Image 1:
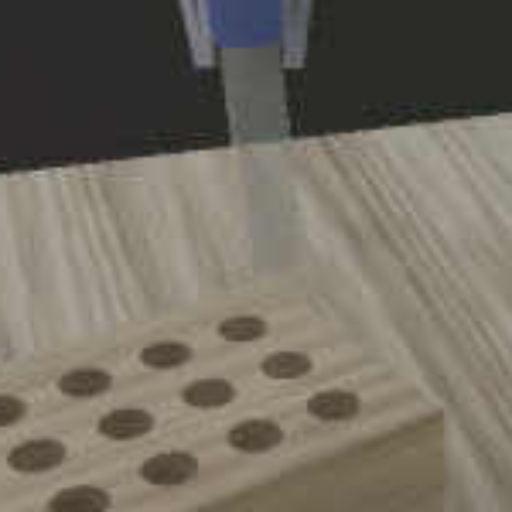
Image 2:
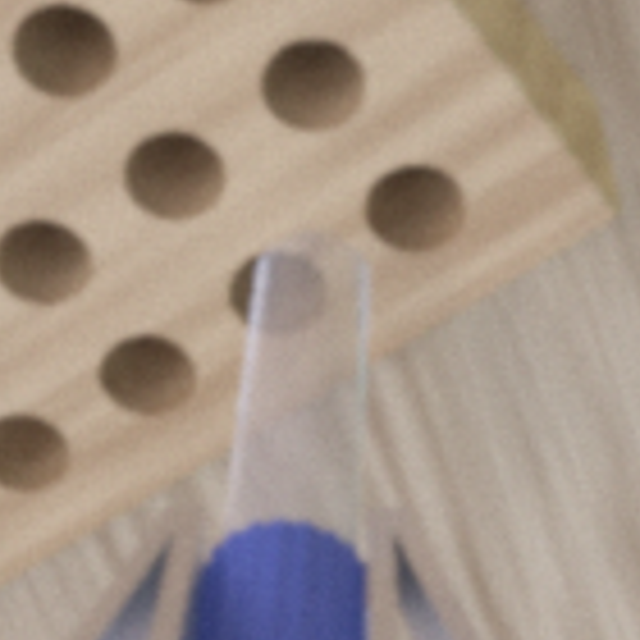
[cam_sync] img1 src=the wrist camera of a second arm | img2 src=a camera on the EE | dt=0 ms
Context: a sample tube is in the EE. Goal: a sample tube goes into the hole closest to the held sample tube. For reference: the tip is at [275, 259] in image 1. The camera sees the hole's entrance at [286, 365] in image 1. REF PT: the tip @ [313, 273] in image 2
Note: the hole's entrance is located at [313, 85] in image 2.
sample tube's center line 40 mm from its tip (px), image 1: [248, 36]
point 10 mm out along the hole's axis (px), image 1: [283, 319]
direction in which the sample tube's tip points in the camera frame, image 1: [0.00, 0.79, 0.62]
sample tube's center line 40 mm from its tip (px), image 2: [286, 585]
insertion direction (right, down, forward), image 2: [0.01, -0.48, 0.88]
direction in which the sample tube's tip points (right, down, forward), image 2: [0.04, -0.47, 0.88]
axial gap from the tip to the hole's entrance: 25.3 mm
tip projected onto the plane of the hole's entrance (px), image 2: [316, 132]
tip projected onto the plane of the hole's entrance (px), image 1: [285, 379]

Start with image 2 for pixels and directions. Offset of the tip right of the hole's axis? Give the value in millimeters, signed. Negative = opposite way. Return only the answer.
0.4

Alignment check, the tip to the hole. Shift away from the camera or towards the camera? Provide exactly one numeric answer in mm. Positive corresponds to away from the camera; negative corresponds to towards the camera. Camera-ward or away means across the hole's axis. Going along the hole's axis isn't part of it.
-4.9

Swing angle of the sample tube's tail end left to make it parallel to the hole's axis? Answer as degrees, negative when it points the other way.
-2.1

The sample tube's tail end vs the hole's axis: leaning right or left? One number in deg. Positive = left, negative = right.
2.1

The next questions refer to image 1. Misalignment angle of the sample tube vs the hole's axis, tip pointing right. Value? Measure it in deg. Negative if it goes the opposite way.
2.0

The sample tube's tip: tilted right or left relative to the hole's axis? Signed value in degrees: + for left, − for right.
-2.0

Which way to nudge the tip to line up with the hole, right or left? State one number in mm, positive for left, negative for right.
-0.4

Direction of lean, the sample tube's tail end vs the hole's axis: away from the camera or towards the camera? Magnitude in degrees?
away, 0.4 degrees
